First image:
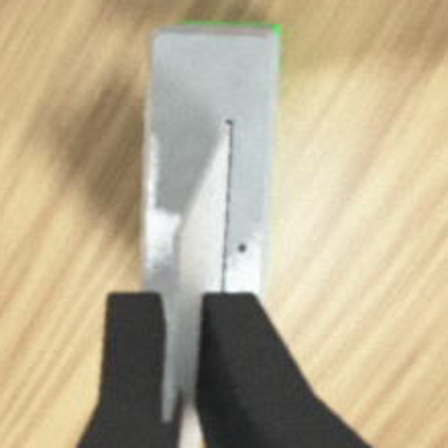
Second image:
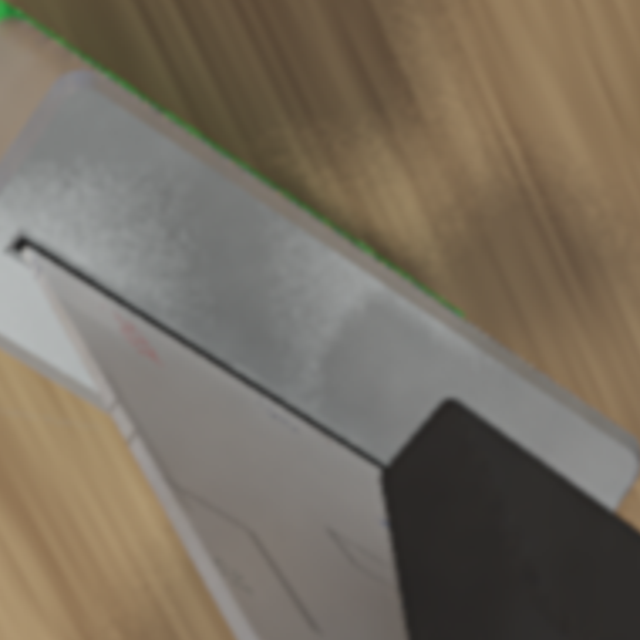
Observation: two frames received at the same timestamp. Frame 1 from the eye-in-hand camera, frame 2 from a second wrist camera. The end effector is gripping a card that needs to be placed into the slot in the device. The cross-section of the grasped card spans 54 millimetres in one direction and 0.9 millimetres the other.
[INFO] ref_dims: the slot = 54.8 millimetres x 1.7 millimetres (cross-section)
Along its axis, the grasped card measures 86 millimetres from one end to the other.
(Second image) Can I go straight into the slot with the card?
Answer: Yes. It's lined up and straight, so push it straight in.
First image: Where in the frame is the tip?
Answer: [221, 250]
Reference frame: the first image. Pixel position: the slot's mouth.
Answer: [222, 246]
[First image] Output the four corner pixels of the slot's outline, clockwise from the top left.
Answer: [224, 123], [232, 124], [218, 360], [210, 359]
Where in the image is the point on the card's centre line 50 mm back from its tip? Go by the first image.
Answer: [197, 342]
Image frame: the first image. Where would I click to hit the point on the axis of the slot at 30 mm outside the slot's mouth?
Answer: [210, 293]
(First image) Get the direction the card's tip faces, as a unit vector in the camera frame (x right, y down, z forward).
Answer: [0.22, -0.12, 0.97]
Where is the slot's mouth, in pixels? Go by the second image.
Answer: [239, 383]
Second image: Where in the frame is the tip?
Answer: [246, 390]
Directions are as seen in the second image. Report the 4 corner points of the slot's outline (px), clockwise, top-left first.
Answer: [28, 239], [441, 500], [432, 513], [18, 253]
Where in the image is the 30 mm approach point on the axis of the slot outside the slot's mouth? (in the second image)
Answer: [329, 489]
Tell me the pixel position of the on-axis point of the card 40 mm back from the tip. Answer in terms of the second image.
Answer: [378, 548]
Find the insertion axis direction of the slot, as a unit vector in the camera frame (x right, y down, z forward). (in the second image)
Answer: [-0.27, -0.13, 0.95]
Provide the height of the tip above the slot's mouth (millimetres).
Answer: 2.6 mm
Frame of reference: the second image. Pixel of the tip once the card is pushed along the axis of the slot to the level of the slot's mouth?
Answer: [239, 382]
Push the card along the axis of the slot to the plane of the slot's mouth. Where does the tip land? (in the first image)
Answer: [222, 247]
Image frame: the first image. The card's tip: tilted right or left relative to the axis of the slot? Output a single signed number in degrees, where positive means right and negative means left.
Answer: 0
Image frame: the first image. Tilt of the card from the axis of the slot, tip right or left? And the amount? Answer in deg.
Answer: 0°
